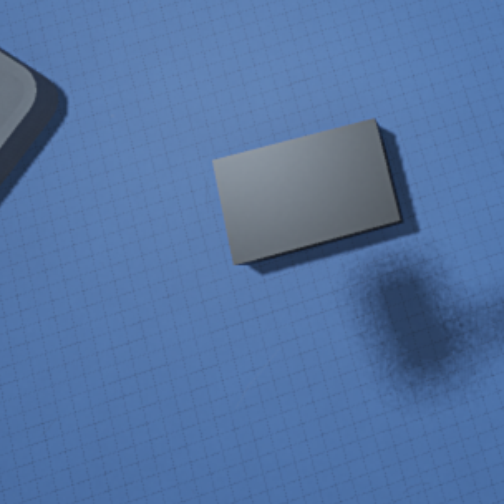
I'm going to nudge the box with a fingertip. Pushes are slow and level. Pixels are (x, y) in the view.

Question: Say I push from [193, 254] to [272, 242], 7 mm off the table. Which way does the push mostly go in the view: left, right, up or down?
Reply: right

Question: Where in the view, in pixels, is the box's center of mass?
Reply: [310, 192]

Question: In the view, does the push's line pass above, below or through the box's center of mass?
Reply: Below it

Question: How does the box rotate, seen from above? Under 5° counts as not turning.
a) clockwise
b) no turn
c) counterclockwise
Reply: c
